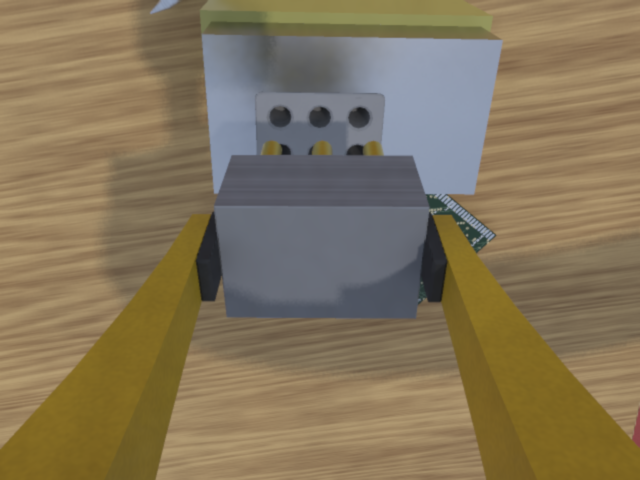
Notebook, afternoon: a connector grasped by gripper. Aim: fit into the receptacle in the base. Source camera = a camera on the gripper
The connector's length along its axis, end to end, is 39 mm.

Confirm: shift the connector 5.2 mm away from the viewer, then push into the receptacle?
No. Tilt the connector's back end 3 degrees to the right, pivoting on its leading end. Then make that move, and push it straight in.

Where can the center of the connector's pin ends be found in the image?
(322, 172)

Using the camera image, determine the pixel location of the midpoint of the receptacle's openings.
(319, 136)

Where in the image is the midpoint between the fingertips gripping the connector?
(321, 230)

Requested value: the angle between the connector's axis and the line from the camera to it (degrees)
26

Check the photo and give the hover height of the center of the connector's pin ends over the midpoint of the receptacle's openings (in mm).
38.1

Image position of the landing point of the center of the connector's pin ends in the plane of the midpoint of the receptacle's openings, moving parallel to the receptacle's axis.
(316, 120)

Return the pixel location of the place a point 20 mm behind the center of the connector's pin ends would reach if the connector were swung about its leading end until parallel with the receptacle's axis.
(326, 211)
